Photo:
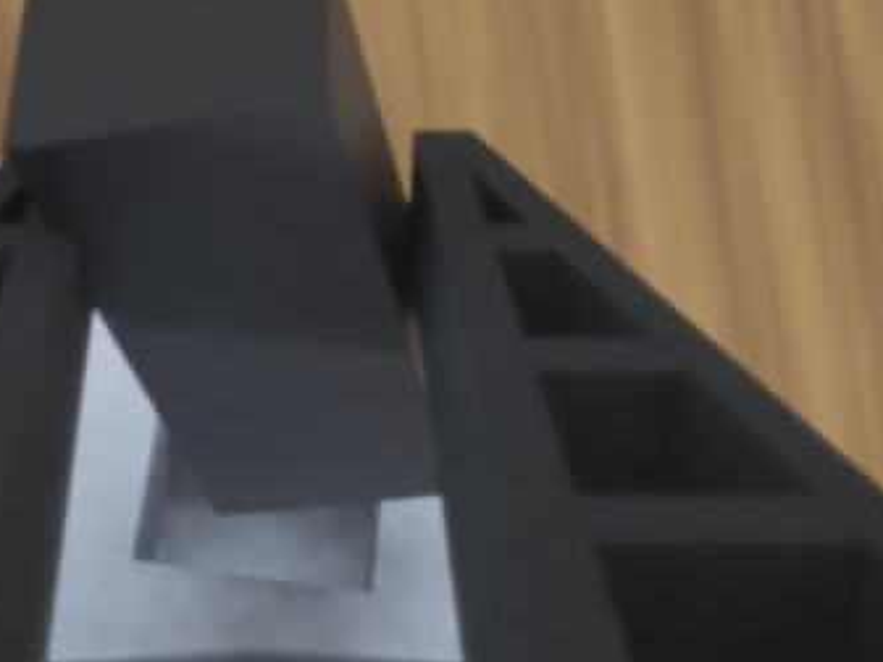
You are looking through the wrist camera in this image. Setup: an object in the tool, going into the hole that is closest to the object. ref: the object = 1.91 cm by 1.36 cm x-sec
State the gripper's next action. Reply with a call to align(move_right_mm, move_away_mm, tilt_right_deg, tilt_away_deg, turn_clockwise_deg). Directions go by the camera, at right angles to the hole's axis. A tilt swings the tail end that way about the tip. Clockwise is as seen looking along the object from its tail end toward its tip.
align(-5.8, 0.4, 14, -7, 8)
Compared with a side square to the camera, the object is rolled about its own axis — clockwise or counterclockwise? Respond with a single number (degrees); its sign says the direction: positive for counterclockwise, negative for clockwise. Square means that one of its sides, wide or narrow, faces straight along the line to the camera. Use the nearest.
-20
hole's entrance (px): (263, 489)
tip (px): (335, 428)
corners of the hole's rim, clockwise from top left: (160, 392), (388, 421), (372, 592), (131, 559)
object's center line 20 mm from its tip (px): (278, 294)
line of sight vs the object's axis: 30°
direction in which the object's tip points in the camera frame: [0.24, 0.63, 0.74]
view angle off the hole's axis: 18°
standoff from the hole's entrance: 17.5 mm
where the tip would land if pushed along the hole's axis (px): (327, 498)
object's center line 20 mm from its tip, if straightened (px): (347, 326)
